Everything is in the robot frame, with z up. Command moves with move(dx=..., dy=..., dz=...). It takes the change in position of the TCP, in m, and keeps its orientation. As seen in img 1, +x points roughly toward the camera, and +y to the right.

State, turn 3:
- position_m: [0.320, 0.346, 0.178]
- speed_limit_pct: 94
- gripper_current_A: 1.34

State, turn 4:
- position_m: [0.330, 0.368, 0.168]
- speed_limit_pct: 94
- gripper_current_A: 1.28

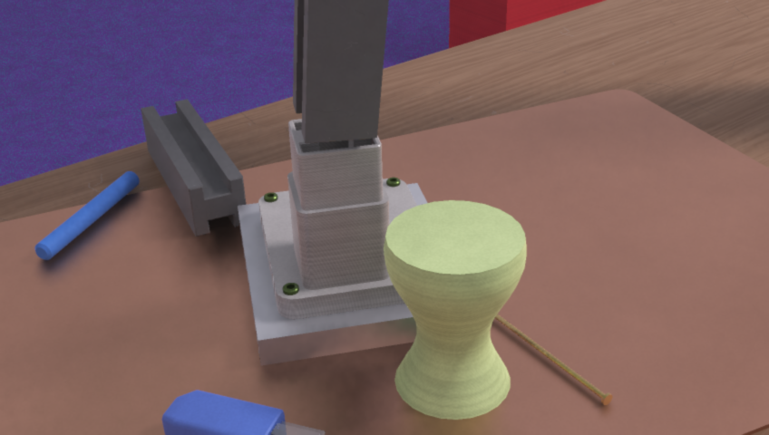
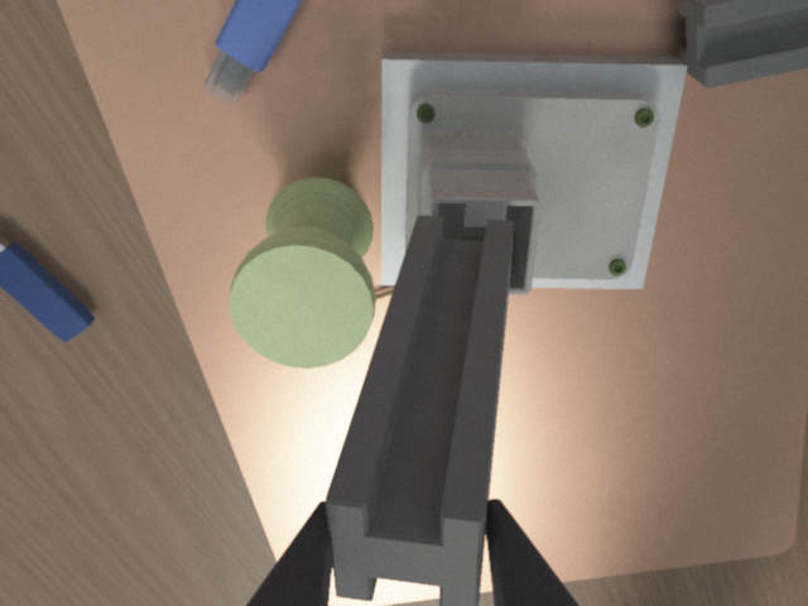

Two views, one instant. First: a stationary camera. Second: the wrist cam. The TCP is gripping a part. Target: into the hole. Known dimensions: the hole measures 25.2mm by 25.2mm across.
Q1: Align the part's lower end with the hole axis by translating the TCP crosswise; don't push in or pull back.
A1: move(dx=-0.006, dy=0.000, dz=0.000)
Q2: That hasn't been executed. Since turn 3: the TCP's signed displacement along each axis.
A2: [0.010, 0.022, -0.010]
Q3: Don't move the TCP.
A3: move(dx=0.000, dy=0.000, dz=0.000)
